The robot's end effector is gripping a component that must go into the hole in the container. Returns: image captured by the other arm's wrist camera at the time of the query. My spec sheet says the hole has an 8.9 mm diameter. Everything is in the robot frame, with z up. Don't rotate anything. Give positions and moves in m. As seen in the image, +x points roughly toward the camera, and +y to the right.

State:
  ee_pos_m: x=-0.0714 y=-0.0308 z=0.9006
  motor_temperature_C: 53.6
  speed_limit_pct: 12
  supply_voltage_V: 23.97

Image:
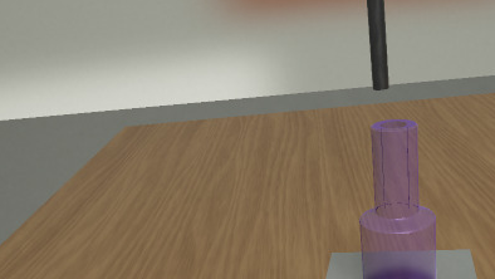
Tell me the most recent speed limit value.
12%
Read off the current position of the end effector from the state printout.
x=-0.0714 y=-0.0308 z=0.9006
